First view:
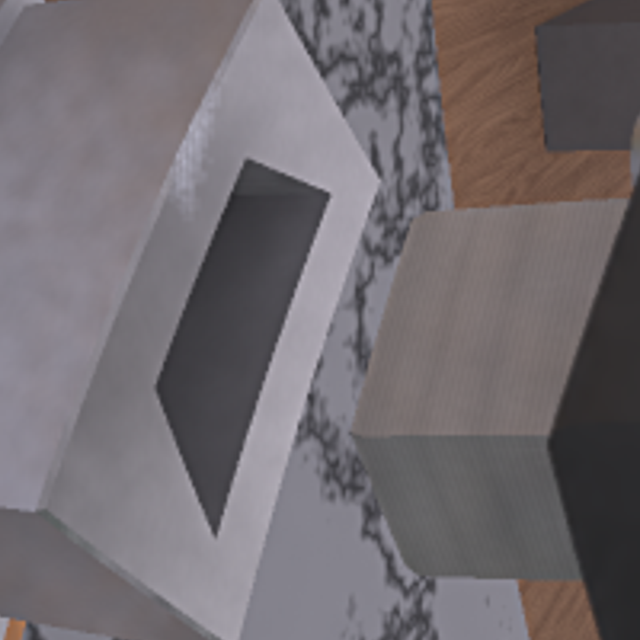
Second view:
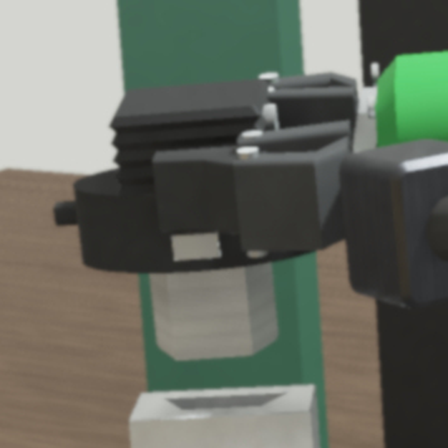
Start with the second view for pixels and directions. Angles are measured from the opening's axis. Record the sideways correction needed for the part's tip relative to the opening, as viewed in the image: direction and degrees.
Left, 2°

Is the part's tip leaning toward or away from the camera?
It's leaning away from the camera.

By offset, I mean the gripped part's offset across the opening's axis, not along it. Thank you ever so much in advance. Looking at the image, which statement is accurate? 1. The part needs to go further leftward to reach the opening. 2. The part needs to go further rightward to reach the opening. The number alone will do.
2

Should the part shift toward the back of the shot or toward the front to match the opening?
Toward the front

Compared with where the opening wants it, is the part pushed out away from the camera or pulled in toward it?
Pushed out

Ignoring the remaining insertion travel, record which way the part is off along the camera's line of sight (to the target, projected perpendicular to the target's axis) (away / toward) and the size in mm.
Away, 9 mm
